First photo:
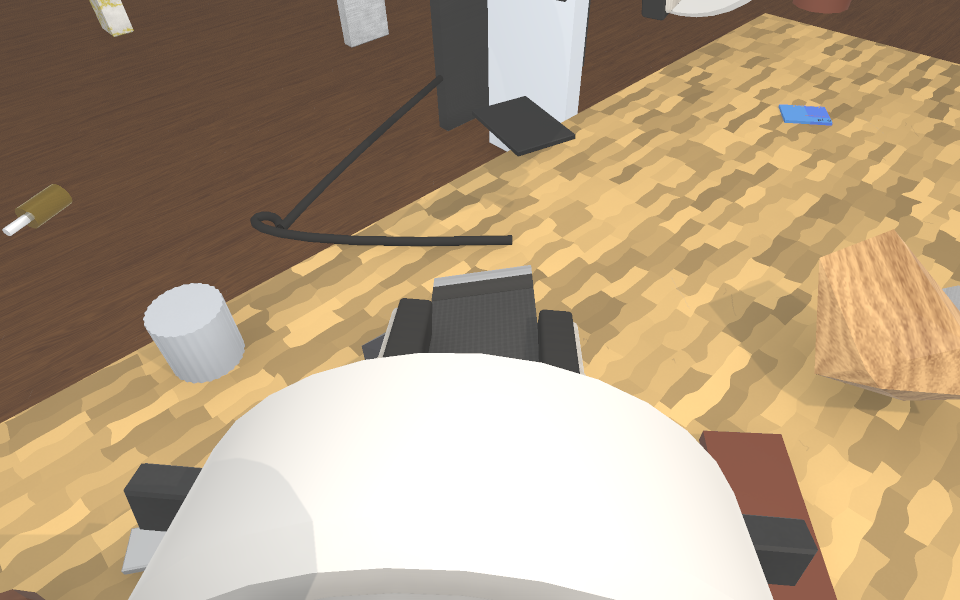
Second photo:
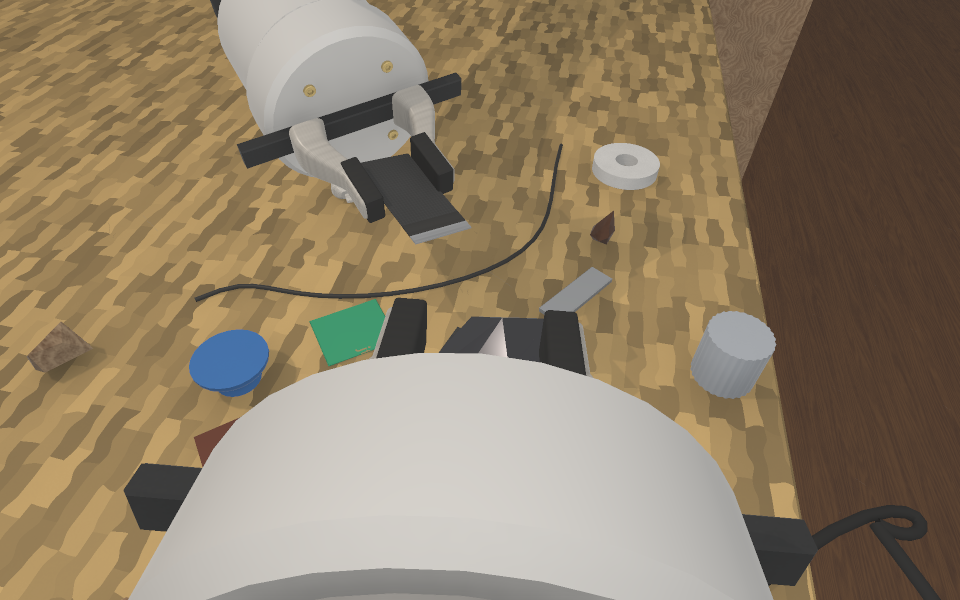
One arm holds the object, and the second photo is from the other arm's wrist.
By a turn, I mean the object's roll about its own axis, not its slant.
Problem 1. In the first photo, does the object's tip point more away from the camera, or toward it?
away
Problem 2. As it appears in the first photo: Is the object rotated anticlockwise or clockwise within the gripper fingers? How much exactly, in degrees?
13 deg anticlockwise
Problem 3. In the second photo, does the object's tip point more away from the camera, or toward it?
toward
